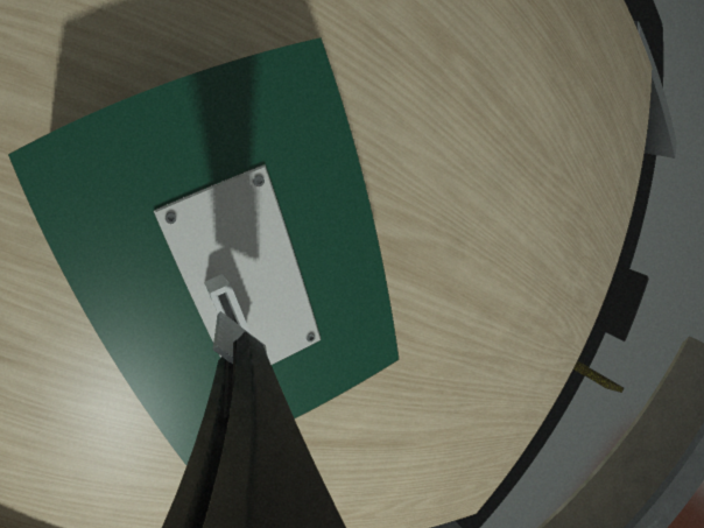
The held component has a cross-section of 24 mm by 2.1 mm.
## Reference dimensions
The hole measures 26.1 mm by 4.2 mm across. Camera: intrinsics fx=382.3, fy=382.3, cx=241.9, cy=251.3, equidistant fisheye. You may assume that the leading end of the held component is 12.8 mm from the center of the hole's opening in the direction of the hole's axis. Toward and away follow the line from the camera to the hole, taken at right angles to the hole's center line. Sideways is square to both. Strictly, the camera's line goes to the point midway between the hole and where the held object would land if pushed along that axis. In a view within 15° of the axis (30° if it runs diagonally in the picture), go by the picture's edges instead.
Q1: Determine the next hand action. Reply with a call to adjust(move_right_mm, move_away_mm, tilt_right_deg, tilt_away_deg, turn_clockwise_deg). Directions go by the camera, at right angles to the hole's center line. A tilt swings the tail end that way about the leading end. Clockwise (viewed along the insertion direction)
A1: adjust(-0.8, 0.6, 11, 11, 29)
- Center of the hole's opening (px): (232, 318)
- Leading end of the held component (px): (241, 330)
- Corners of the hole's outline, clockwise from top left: (217, 296), (226, 292), (246, 339), (238, 343)
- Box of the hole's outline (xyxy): [217, 292, 246, 343]
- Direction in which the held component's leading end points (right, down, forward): [-0.01, -0.21, 0.98]
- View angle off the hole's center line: 30°
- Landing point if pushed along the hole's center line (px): (233, 316)
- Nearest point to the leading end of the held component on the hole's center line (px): (240, 332)
